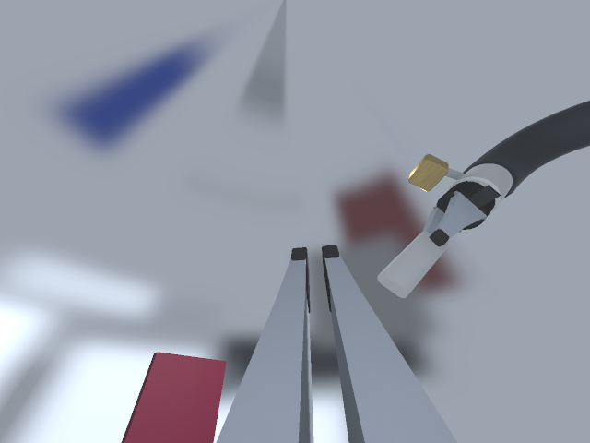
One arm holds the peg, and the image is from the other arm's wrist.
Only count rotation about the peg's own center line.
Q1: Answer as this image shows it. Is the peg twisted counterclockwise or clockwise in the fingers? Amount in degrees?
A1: Counterclockwise, 25°
